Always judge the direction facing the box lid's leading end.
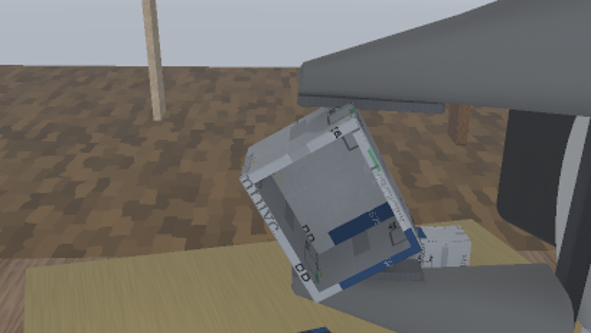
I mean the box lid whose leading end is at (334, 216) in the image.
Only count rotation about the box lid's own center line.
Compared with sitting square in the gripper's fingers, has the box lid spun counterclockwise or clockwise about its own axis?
counterclockwise
